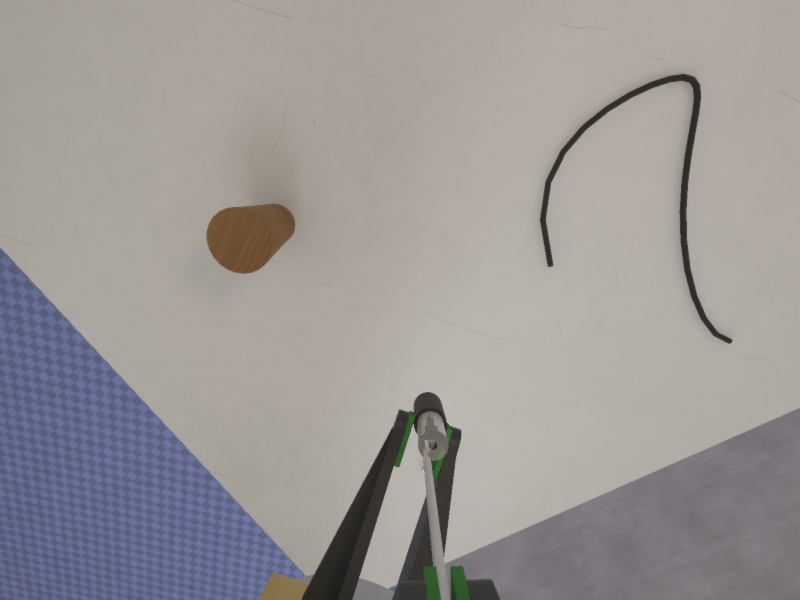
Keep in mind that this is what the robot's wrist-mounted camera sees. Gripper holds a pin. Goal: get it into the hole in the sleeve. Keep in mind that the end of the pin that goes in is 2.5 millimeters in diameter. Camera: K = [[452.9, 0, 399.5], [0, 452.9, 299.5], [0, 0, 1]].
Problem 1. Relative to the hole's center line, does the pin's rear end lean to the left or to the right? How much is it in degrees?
1 degree right
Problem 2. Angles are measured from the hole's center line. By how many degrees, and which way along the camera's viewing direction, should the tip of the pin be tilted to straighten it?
6° away from the camera
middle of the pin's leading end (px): (426, 455)
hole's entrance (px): (433, 445)
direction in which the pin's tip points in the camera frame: [0.01, -0.10, 1.00]
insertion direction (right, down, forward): [0.03, 0.00, 1.00]
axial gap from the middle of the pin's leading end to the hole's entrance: 10.2 mm
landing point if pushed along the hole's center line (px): (425, 445)
